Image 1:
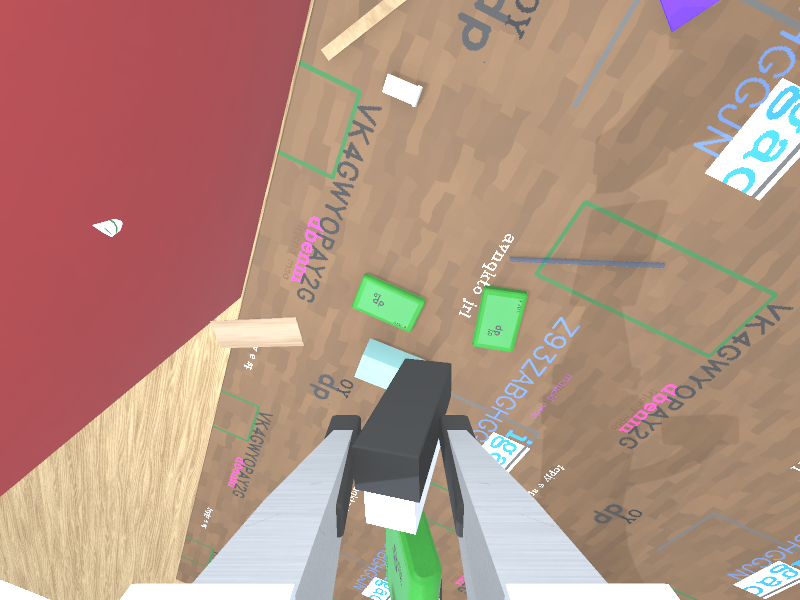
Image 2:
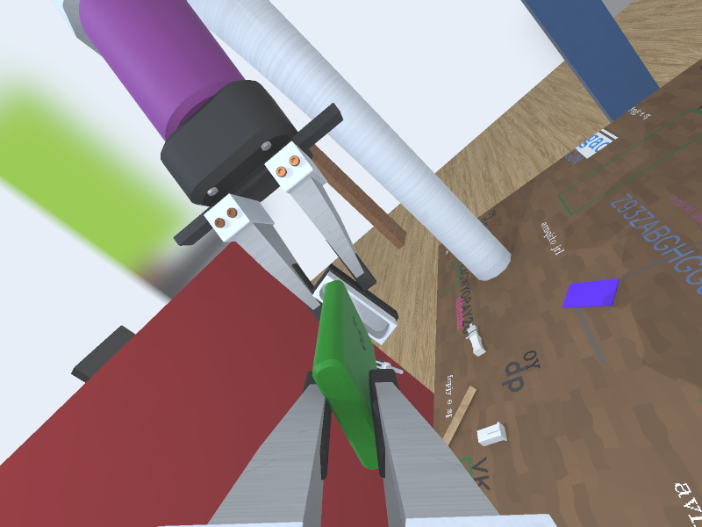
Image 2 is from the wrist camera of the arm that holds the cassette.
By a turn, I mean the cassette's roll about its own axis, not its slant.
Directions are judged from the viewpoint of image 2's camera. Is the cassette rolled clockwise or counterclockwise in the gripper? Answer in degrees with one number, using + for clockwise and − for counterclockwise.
-23

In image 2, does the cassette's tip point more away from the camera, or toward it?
away
